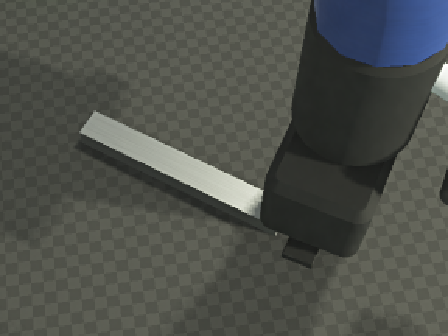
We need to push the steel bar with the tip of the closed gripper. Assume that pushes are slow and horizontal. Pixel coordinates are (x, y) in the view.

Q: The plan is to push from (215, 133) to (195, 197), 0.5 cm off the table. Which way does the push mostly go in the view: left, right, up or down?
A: down

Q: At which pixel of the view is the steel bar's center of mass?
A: (182, 172)

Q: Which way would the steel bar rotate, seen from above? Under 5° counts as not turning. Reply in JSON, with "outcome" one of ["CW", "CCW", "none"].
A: {"outcome": "CW"}
